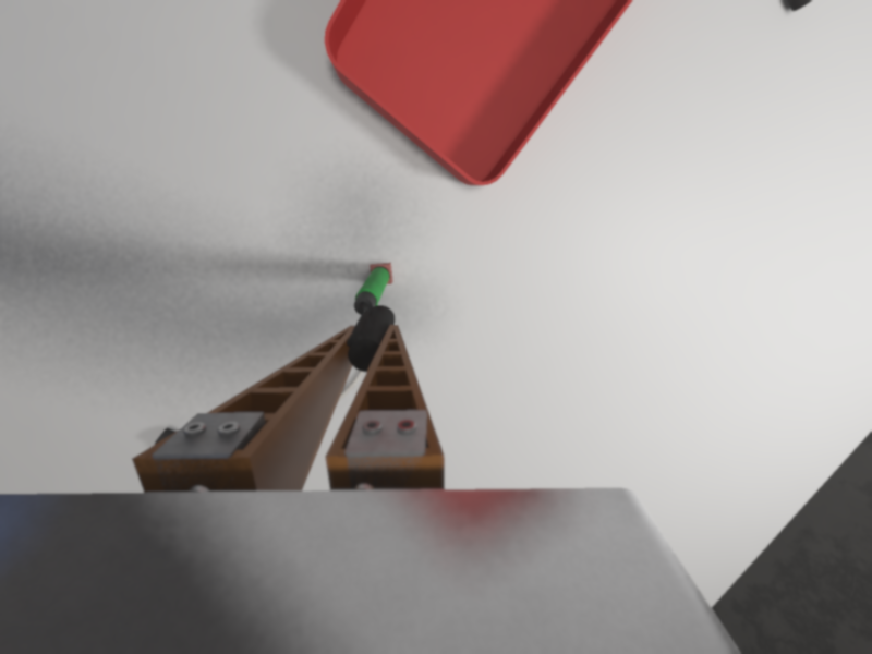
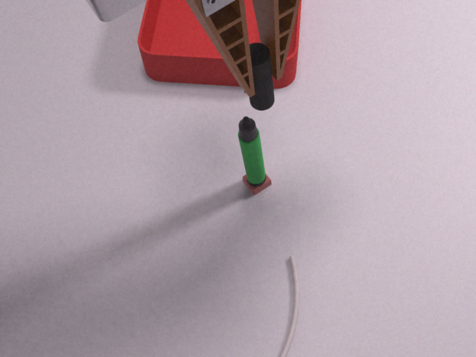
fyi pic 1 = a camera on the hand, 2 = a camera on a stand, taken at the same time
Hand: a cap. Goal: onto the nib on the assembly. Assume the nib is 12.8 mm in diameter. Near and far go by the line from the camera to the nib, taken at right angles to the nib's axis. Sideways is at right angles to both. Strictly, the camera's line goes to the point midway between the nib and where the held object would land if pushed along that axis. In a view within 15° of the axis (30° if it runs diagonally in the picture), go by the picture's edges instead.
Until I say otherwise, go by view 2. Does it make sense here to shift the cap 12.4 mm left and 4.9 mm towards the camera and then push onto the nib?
Yes. It's already straight, so go ahead.
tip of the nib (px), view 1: x=360, y=310
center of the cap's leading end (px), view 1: x=381, y=318
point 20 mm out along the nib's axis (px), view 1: x=354, y=322
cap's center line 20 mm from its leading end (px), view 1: x=375, y=331
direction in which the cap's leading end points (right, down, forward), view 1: [0.00, -0.36, 0.93]
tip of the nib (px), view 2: x=245, y=118
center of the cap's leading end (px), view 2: x=262, y=100
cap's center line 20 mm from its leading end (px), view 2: x=259, y=82
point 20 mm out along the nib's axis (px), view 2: x=242, y=102
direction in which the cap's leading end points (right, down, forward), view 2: [0.11, 0.42, 0.90]
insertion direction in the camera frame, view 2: [0.11, 0.42, 0.90]
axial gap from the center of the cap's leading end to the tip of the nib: 11.4 mm
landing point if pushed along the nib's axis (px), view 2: x=263, y=109
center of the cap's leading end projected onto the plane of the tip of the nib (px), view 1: x=383, y=312
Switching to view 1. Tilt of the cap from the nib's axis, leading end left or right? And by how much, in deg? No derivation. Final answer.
0°
